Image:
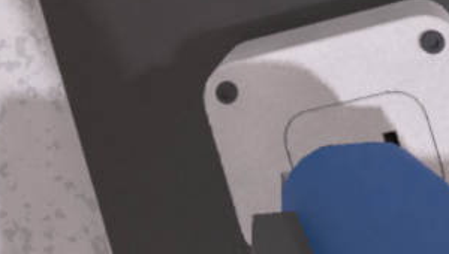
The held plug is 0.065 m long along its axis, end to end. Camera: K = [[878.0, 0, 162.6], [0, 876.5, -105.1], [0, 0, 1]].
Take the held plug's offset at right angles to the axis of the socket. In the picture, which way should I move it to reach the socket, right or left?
right
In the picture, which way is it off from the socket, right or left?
left
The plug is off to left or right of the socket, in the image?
Left
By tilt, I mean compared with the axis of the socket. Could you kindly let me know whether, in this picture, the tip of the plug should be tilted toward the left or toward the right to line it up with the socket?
The tip should be tilted toward the right.
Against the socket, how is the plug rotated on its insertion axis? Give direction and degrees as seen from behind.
Clockwise 15°
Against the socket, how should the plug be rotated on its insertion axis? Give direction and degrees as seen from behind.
Anticlockwise 15°
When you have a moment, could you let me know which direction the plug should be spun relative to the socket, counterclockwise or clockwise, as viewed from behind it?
Counterclockwise
